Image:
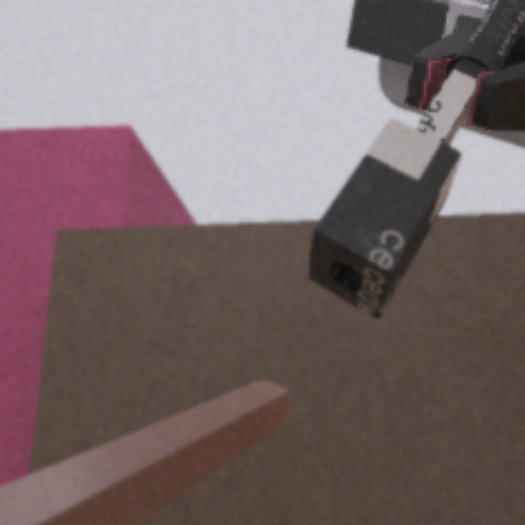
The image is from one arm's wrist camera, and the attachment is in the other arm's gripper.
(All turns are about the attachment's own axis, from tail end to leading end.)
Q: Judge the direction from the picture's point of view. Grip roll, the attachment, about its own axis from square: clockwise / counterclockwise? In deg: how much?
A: Clockwise, 16.9 degrees
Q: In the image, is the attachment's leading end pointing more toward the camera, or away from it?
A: Toward
